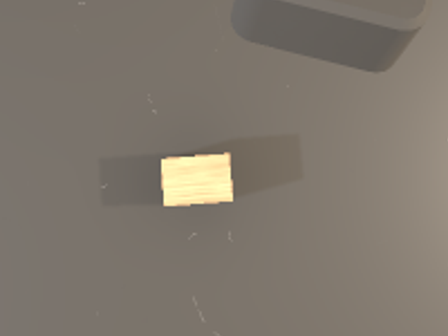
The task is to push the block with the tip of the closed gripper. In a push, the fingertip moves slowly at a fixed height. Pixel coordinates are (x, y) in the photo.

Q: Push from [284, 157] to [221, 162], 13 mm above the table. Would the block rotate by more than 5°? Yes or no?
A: Yes
